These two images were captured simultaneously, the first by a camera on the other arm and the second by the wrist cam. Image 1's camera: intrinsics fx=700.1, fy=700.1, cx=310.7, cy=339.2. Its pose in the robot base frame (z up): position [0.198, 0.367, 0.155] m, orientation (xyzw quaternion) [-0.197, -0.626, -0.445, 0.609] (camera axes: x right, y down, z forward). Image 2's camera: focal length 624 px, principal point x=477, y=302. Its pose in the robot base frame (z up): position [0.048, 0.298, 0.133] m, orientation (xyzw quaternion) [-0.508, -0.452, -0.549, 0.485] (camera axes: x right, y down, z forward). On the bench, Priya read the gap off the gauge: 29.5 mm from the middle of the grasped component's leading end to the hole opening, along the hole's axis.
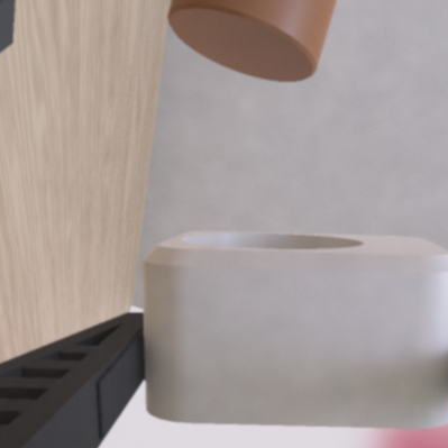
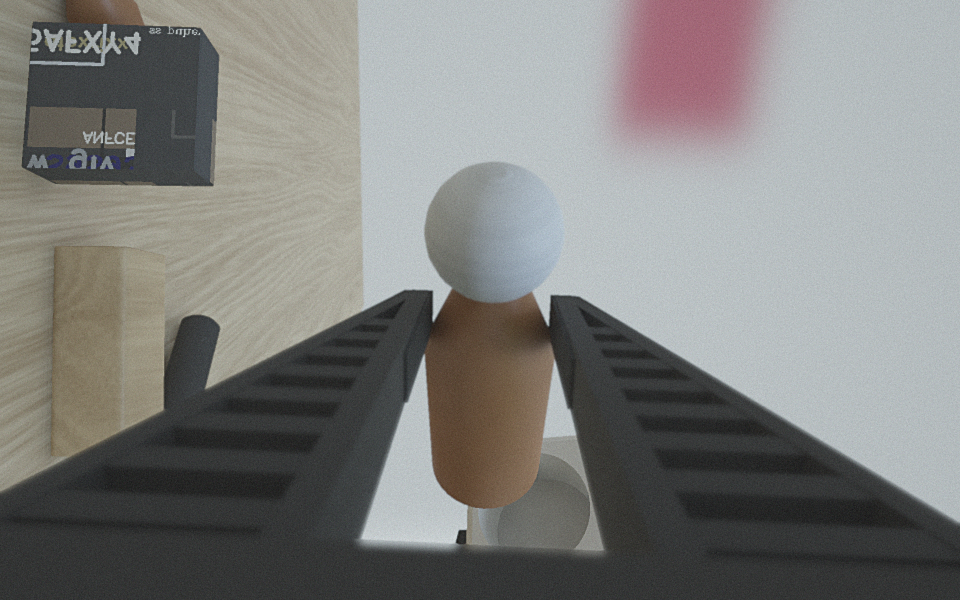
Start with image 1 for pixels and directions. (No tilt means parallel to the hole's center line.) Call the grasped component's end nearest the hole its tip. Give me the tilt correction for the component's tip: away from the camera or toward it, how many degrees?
Away from the camera, 11°
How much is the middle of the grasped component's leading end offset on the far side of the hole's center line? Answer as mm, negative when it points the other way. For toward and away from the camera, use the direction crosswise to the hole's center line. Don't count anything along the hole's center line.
2.4
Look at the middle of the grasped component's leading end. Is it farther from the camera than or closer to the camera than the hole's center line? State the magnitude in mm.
2.4 mm farther
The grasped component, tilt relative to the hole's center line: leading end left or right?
Left
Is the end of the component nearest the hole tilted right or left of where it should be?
left
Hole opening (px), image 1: x=273, y=240
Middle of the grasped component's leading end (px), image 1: x=242, y=48
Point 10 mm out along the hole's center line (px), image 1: x=274, y=177
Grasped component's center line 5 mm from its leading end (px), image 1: x=251, y=17
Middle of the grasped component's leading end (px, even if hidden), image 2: x=485, y=460
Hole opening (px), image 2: x=533, y=507
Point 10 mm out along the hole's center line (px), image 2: x=525, y=494
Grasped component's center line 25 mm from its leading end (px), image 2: x=488, y=391
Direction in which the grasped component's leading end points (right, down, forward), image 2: [-0.01, 0.72, 0.69]
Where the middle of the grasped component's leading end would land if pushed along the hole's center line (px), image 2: x=512, y=500
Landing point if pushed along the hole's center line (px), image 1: x=240, y=238
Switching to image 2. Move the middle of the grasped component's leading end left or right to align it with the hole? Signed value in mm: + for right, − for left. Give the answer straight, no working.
5.4
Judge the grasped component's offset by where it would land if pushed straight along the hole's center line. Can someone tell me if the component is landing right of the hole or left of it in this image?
It's landing left of it.
